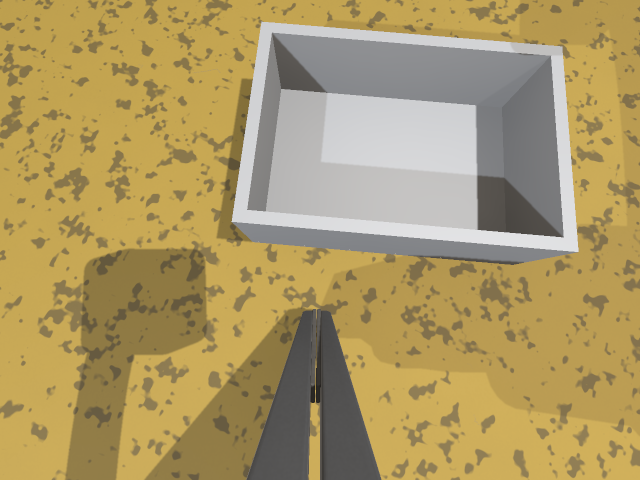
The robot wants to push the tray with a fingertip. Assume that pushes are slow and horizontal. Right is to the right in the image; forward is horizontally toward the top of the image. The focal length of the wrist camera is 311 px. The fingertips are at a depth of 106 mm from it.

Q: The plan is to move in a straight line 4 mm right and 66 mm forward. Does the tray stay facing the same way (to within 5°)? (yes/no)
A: no

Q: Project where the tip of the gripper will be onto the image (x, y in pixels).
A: [326, 140]

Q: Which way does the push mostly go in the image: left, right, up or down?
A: up
